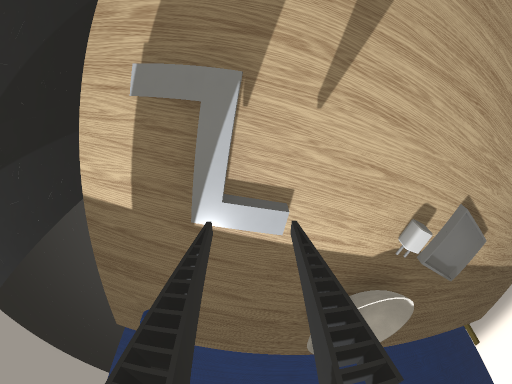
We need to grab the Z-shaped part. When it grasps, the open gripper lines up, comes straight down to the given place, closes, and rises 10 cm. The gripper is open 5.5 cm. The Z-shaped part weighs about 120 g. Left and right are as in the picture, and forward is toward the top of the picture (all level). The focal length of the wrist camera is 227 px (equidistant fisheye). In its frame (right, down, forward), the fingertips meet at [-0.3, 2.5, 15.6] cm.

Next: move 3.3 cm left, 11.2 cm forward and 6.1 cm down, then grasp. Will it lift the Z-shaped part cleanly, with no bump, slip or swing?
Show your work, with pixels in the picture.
Open fingertips: [176, 66] and [244, 61]
Their height above the table: 1.2 cm
Way in: a finger hits the Z-shaped part at [171, 64].
Answer: No
